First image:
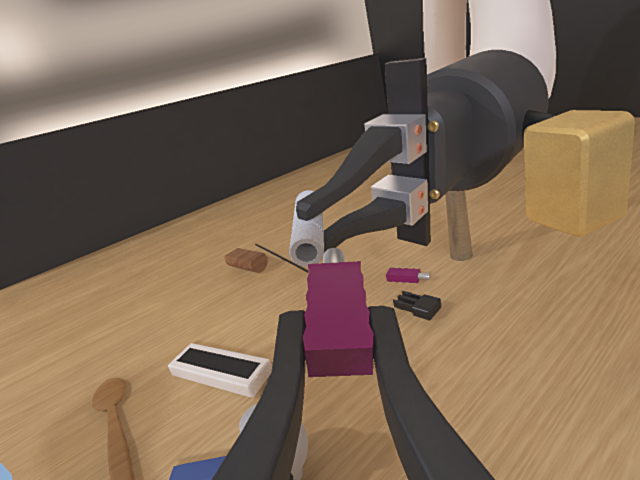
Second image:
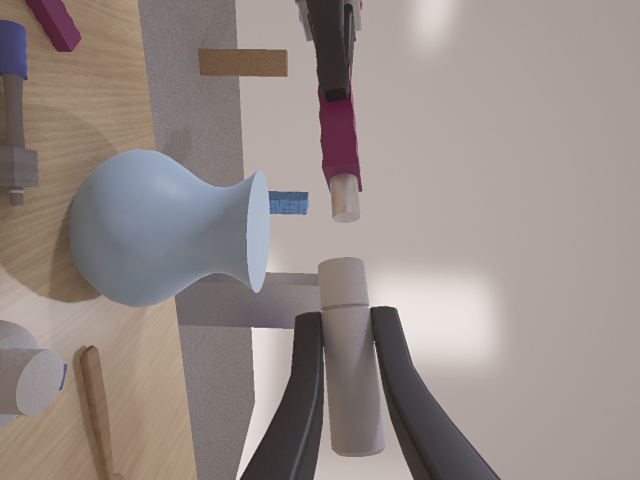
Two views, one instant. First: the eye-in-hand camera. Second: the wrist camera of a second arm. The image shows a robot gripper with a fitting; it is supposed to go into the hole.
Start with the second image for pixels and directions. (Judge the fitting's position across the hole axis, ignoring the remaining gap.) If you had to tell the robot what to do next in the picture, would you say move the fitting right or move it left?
I'd say move it left.
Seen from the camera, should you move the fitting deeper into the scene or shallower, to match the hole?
Deeper
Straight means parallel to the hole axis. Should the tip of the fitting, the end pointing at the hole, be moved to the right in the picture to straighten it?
Yes
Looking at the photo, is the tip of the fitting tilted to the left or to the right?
To the left.
